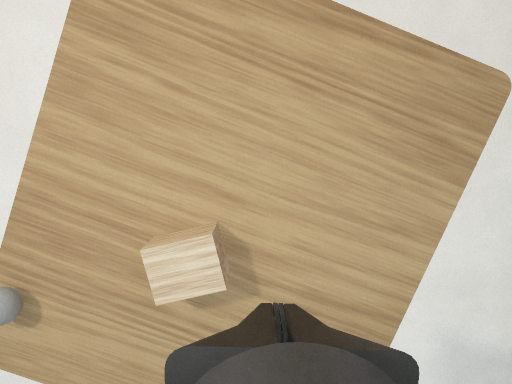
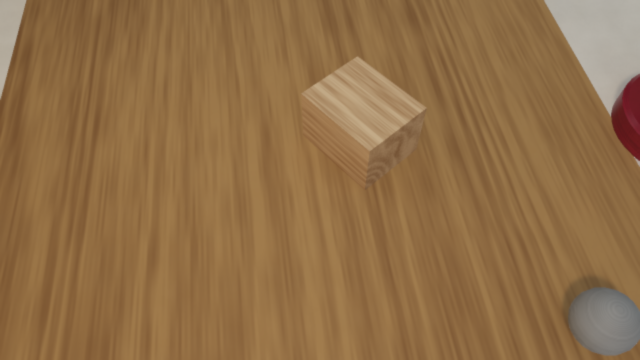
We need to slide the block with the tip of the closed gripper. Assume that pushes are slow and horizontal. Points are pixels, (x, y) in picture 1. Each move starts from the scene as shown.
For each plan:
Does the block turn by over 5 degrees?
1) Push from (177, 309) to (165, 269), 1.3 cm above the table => Yes
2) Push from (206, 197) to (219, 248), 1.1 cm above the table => Yes
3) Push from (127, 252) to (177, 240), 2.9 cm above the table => Yes
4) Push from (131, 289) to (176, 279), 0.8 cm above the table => Yes
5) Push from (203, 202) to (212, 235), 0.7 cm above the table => Yes
